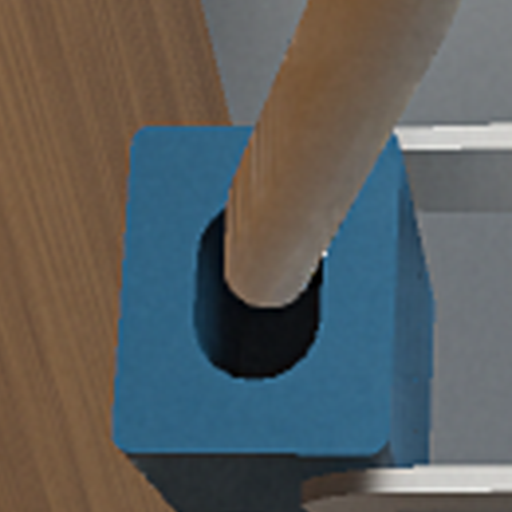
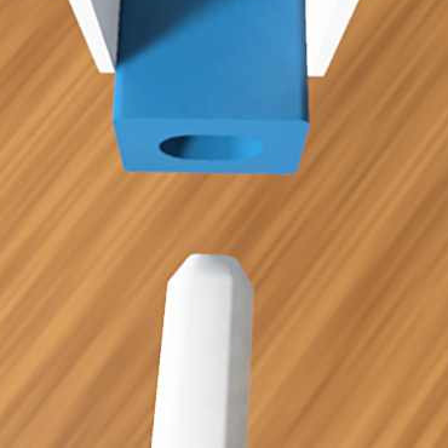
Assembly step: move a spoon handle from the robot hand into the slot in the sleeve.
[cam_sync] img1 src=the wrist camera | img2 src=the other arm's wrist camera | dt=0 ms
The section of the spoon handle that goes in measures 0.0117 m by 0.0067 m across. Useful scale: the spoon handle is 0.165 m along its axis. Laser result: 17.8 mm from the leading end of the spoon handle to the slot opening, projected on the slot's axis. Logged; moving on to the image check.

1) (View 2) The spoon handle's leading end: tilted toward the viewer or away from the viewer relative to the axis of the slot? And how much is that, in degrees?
away, 13 degrees
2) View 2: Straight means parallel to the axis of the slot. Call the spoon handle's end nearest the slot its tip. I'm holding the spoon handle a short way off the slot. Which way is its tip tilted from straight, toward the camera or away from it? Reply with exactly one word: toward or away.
away
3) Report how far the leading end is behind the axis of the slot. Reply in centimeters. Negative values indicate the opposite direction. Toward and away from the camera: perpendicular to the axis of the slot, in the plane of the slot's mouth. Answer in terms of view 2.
-0.2
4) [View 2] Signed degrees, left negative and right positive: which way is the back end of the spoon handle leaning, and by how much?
-3°
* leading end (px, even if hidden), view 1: (263, 246)
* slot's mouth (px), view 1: (258, 287)
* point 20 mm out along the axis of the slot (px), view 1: (232, 232)
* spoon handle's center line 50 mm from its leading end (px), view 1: (364, 37)
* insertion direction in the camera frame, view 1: [-0.06, 0.31, 0.95]
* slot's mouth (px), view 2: (210, 148)
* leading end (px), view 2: (213, 261)
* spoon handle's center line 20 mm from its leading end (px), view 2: (203, 402)
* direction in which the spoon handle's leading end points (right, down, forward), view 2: [0.05, -0.81, 0.58]
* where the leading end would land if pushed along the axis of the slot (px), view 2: (214, 142)
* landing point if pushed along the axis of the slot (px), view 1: (284, 294)
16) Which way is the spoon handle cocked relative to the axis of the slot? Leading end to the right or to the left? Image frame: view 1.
left
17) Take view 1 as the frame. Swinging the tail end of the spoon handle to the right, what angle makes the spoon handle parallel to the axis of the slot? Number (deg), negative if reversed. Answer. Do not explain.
-13
